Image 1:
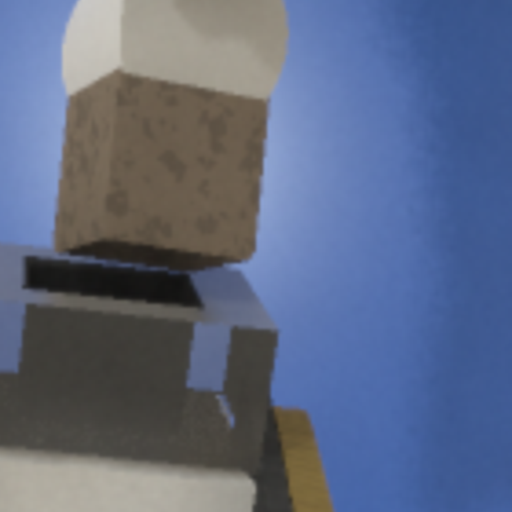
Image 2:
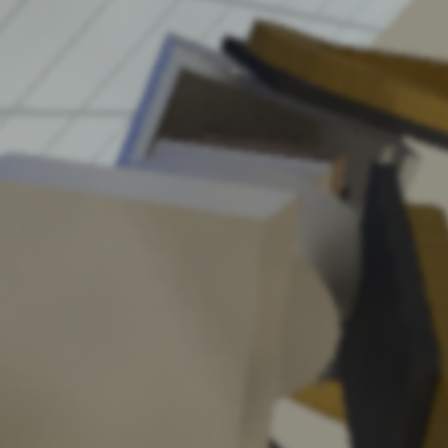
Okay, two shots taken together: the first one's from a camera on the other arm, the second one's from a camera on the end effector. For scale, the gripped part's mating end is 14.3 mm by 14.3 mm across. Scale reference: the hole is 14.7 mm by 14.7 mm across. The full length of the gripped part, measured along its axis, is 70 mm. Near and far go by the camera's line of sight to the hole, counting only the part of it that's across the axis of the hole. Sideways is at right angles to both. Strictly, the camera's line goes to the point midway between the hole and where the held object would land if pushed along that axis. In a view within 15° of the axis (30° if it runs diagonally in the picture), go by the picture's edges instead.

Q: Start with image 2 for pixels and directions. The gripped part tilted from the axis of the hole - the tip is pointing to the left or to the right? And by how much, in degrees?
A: 12.4 degrees right

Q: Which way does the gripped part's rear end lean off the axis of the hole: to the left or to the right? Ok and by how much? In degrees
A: 12.4 degrees left

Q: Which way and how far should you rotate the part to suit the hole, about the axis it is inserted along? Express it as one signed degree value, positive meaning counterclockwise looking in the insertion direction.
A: -15.5°

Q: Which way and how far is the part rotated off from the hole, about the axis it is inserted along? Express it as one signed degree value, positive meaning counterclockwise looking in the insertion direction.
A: +15.5°

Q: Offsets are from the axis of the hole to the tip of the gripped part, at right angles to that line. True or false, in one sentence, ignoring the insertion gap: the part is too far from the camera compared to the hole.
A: False, it is not too far from the camera.

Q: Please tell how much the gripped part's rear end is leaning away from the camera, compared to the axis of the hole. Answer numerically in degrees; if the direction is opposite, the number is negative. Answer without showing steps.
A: -12.7

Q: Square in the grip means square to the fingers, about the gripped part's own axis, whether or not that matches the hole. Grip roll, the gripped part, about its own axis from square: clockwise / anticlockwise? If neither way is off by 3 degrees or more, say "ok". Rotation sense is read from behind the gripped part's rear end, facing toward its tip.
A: ok

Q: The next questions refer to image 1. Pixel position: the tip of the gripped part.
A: [150, 256]

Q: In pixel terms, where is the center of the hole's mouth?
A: [110, 280]

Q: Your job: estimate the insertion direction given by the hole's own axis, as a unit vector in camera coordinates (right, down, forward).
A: [-0.12, 0.96, 0.24]

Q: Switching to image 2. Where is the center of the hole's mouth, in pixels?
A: [253, 231]

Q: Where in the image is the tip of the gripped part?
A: [270, 210]

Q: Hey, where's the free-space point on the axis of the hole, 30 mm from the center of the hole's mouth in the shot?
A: [287, 315]

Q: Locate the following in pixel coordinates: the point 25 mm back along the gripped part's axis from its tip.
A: [222, 244]

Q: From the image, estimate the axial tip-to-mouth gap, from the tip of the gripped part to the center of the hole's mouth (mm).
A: 3

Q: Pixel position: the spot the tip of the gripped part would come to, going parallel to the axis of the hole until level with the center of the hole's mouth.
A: [267, 204]

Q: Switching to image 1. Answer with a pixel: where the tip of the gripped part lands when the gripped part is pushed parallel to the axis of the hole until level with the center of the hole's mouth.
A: [146, 285]

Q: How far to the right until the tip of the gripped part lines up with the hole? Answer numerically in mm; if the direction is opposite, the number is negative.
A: -3

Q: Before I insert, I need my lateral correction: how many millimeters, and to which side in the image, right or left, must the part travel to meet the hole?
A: 3 mm, left
